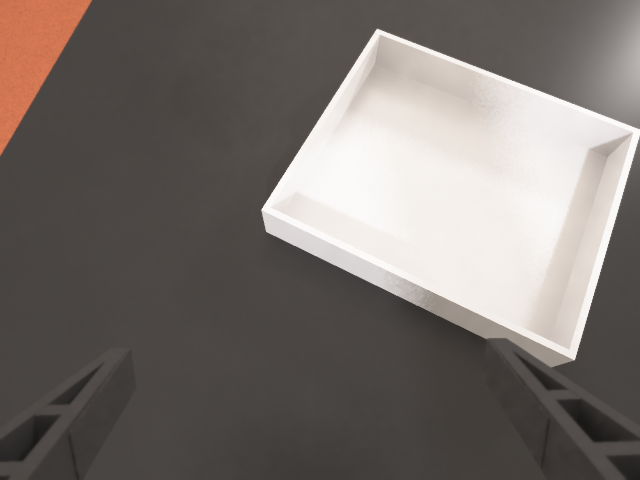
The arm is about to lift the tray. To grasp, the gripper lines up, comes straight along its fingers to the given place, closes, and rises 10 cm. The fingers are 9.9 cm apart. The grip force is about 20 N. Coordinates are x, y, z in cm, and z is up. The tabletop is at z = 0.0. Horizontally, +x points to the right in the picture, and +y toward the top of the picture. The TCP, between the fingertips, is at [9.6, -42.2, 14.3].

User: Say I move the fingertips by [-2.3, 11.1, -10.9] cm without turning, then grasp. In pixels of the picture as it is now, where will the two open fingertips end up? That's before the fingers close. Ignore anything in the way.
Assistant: [190, 201] and [357, 198]

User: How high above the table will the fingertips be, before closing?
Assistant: 3.5 cm

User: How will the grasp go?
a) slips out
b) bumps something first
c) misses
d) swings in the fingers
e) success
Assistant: a
